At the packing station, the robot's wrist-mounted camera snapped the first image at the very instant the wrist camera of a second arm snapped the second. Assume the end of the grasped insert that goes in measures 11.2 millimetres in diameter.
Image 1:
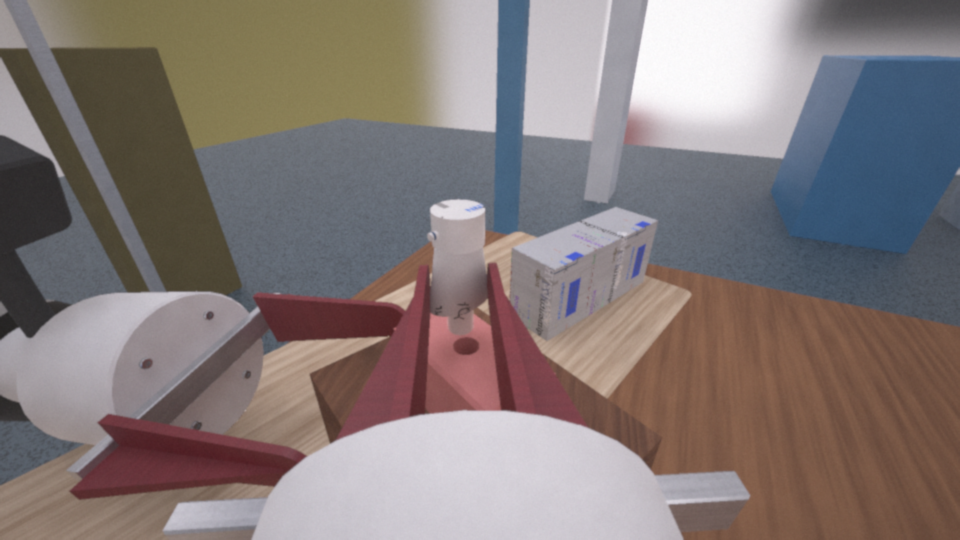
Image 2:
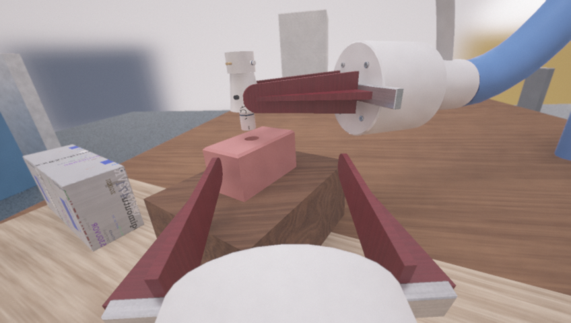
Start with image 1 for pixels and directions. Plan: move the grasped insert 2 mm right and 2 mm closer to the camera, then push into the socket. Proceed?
Yes. It's already straight, so go ahead.
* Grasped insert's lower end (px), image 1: [460, 327]
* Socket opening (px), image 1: [466, 345]
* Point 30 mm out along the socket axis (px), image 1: [465, 288]
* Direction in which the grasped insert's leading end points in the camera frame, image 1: [0.00, 0.87, 0.50]
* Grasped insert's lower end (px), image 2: [248, 128]
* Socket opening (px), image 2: [251, 138]
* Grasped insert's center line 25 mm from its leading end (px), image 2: [244, 95]
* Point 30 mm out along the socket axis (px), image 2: [247, 100]
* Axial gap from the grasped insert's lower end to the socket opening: 9 mm
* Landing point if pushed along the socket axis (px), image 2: [250, 139]
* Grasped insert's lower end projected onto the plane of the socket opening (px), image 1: [461, 343]
